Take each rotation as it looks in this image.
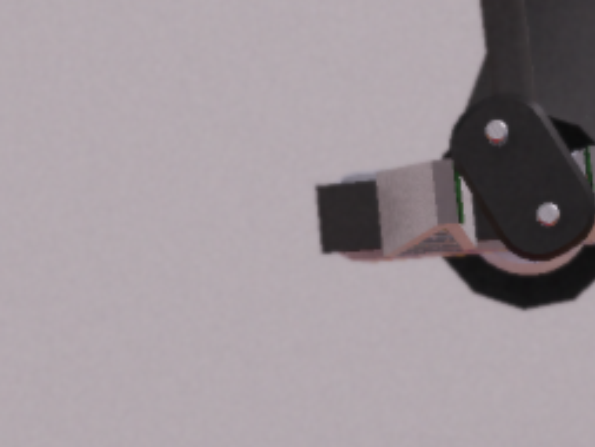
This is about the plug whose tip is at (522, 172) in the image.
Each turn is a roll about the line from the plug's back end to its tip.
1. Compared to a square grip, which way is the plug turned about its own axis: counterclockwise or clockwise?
Counterclockwise
